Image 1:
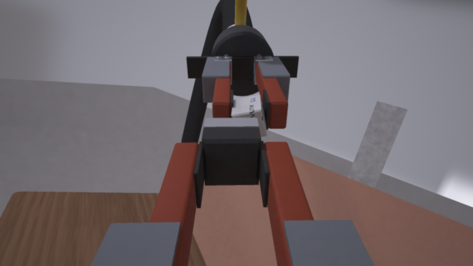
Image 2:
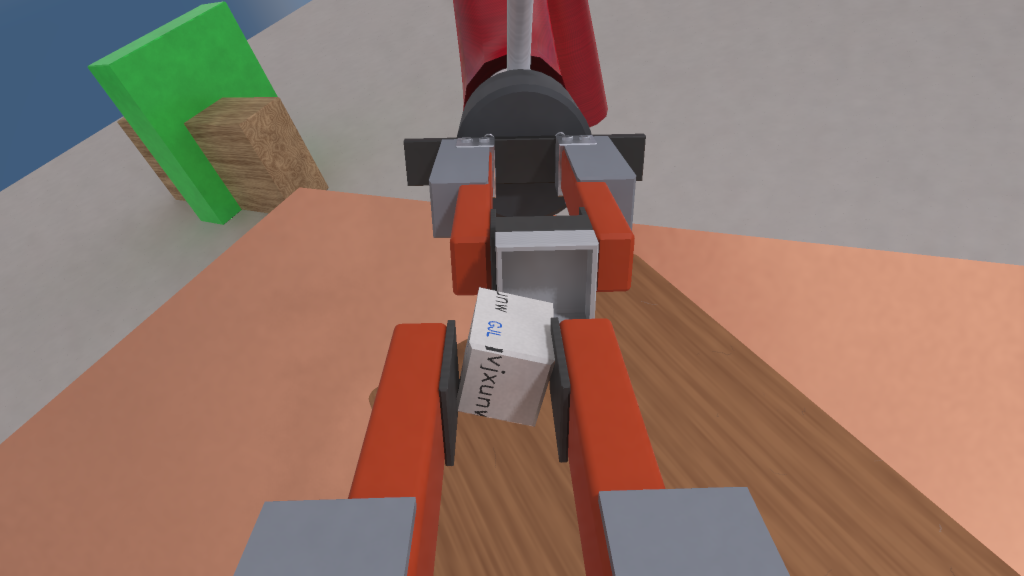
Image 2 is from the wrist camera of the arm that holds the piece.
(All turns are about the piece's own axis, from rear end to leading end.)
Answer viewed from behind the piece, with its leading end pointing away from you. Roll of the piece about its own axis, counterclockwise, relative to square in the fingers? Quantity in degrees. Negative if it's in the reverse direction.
-14
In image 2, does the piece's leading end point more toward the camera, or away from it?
away
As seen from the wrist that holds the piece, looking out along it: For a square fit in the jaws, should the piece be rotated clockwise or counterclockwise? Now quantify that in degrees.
counterclockwise, 14 deg
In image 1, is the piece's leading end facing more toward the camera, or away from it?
toward
